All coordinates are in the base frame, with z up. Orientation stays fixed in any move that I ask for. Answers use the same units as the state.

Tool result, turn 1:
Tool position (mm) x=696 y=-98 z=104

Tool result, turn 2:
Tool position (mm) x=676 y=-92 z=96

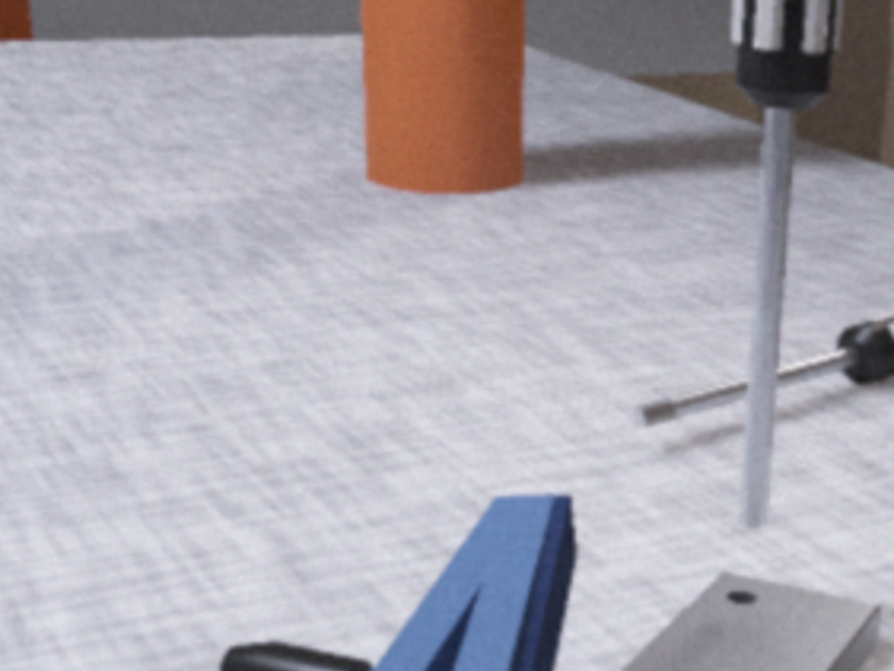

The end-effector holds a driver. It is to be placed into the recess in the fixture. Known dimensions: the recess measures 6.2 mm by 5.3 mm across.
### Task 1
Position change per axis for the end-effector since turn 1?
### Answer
x=-20 y=6 z=-8
